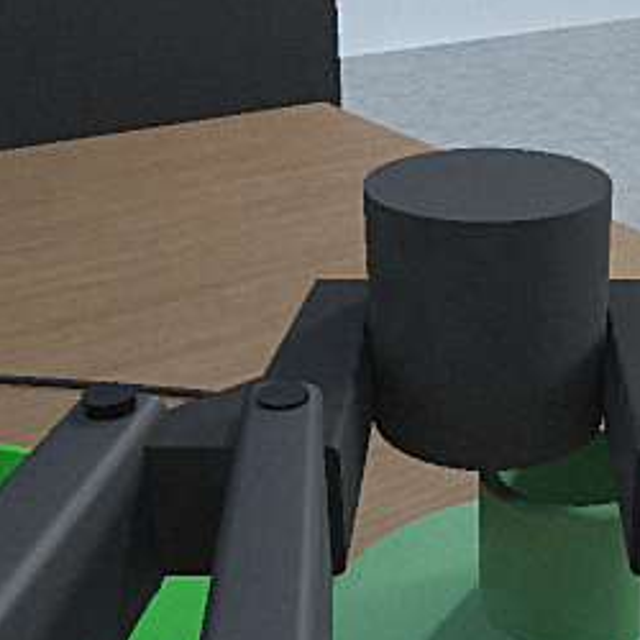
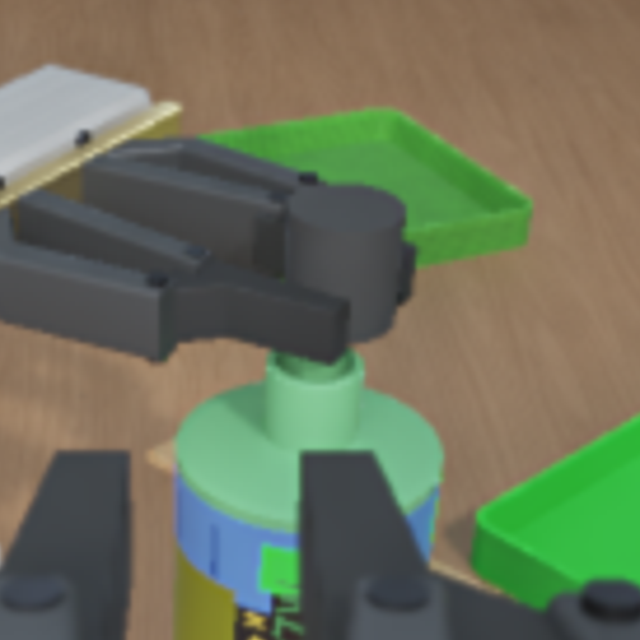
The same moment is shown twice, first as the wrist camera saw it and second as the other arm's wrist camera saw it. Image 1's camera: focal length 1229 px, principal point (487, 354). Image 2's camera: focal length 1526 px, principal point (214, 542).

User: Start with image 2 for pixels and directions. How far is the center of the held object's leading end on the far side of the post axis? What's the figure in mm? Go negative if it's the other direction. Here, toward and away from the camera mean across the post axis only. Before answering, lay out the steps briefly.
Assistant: Image 2: lower end at (338, 318), post at (315, 361)
Image 1: lower end at (487, 414), post at (574, 464)
Let g be the gap along the axis, d the offset away from image 2's camera, and s the offset to the right in image 2
s ≈ 4.3 mm
In image 2 it looks 10.0 mm out along the axis: 0.87 g + 0.49 d = 10.0
In image 1 it looks -9.9 mm across the axis (right is positive): -0.86 d - 0.52 s = -9.9
Solving: g = 6.5 mm, d = 8.9 mm
Answer: 8.9
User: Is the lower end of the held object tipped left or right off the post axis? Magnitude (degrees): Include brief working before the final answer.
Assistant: Lower end at (338, 318)
20 mm back along its center line: (344, 236)
If it were straight, that would be at (344, 236)
The difference has a component of 0.0 px right
At about 4.64 px/mm, that's 0.0 / 4.64 = 0.0 mm
Its tail end leans asin(0.0 / 20) = 0° that way
Answer: 0°
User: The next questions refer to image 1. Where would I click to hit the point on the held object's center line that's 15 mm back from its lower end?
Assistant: (487, 289)
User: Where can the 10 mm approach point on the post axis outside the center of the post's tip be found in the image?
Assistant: (577, 385)
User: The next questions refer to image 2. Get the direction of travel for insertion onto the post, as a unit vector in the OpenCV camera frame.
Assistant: [-0.02, 0.80, 0.60]
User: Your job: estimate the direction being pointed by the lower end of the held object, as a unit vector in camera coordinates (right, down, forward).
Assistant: [-0.02, 0.80, 0.60]
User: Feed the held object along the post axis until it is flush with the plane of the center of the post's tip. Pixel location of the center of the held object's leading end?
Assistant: (336, 343)
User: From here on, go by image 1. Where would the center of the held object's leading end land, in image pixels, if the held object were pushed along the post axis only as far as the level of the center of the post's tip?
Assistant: (487, 464)
